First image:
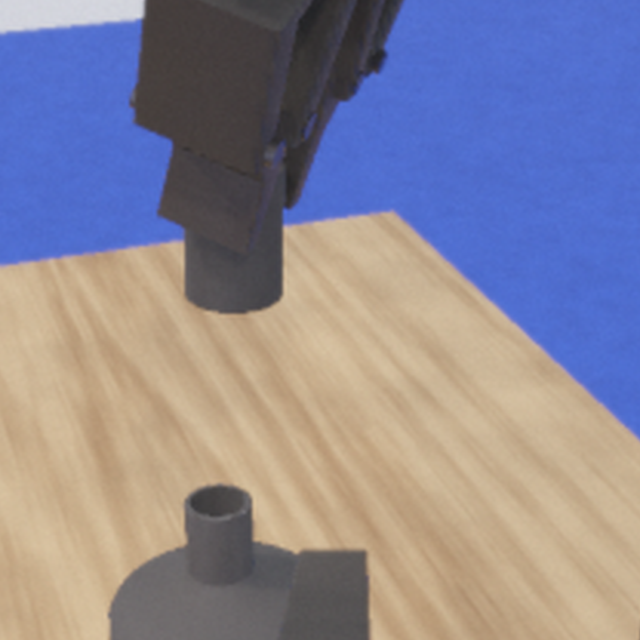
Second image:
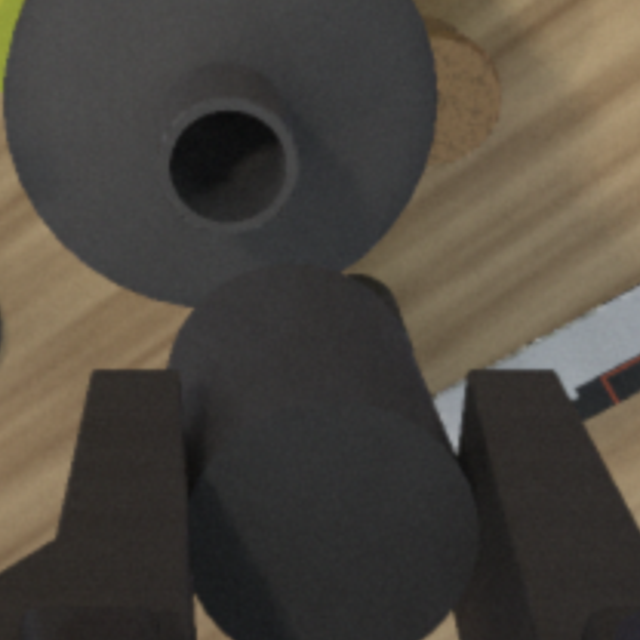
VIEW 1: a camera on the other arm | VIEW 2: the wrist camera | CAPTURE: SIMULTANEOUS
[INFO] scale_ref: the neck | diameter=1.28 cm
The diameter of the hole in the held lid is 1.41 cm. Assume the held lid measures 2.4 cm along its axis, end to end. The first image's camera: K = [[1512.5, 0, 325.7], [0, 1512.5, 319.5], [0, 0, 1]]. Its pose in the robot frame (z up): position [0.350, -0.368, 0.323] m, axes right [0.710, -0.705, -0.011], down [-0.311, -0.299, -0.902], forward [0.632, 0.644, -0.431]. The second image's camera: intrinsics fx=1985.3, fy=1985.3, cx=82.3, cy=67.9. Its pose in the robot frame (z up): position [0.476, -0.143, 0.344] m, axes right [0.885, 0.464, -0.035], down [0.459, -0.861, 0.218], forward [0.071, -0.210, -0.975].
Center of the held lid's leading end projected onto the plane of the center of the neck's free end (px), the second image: [258, 207]
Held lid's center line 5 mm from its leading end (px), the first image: [233, 268]
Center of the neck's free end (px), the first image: [217, 501]
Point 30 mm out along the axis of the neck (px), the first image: [210, 358]
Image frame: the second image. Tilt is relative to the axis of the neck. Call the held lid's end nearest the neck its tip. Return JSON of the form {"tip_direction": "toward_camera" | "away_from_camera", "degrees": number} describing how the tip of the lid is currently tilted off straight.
{"tip_direction": "toward_camera", "degrees": 2}
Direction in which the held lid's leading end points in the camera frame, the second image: [0.00, -0.24, 0.97]
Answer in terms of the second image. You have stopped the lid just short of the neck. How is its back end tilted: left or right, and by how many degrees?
Right, 2°
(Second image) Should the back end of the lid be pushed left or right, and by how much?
Left, 2°
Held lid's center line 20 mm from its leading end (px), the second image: [322, 509]
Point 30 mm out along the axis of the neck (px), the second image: [242, 273]
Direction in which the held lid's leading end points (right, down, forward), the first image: [-0.02, 0.91, 0.41]
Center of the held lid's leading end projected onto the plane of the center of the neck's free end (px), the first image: [242, 496]
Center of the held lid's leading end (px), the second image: [289, 379]
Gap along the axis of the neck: 41.6 mm
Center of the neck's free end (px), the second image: [228, 166]
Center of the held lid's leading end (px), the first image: [234, 294]
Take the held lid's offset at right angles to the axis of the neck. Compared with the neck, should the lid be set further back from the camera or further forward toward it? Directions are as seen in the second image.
Further forward
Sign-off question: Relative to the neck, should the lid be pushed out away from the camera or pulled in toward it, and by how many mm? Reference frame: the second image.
In toward the camera, 4.2 mm
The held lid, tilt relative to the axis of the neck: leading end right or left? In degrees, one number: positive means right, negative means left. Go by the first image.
-2
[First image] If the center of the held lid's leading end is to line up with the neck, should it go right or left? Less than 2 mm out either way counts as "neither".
Left
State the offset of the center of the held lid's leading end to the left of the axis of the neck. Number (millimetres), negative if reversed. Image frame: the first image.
-4.6
